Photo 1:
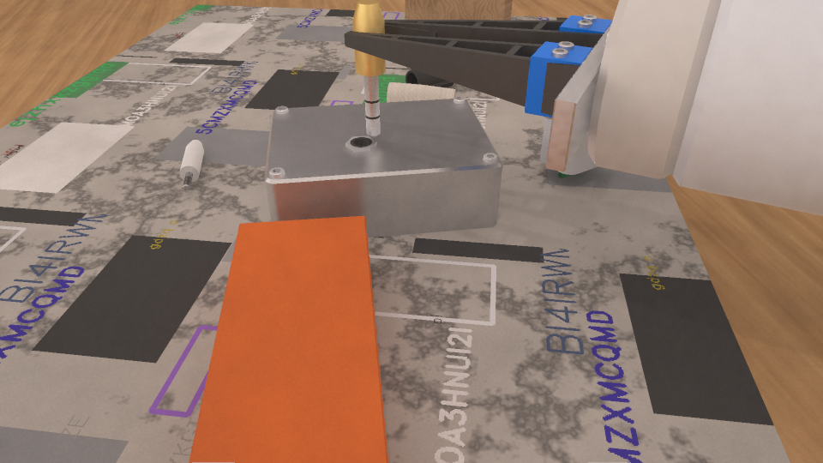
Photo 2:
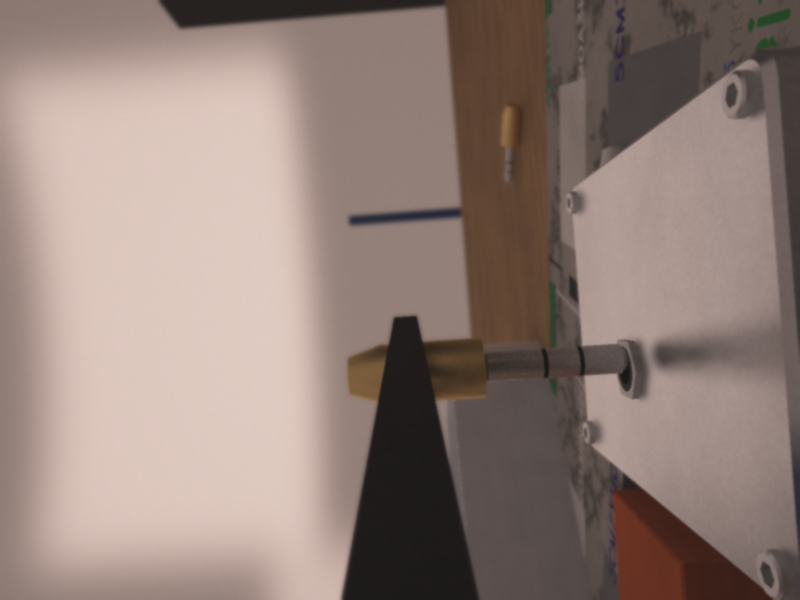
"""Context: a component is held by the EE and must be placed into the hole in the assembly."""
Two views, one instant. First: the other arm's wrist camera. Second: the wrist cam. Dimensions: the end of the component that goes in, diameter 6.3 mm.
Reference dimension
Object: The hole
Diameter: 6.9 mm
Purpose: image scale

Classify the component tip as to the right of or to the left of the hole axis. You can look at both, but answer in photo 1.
Right
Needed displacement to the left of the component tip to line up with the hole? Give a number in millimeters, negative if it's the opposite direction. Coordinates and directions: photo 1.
5.8
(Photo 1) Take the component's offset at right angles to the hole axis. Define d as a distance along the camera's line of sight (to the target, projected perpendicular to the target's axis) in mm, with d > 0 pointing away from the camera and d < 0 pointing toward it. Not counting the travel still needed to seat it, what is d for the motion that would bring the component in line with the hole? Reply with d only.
-3.4
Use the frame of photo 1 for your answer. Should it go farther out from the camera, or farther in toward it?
Farther in toward the camera, 3.4 mm.
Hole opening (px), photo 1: (361, 142)
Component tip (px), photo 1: (373, 134)
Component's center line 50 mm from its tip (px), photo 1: (368, 23)
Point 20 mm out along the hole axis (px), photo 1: (358, 100)
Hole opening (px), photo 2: (624, 368)
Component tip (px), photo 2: (623, 358)
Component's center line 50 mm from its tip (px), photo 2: (389, 373)
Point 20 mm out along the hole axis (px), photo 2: (534, 374)
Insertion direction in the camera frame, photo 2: [1.00, -0.07, -0.03]
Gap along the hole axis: 1.9 mm
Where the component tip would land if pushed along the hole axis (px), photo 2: (632, 357)
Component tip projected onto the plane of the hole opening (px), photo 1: (373, 138)
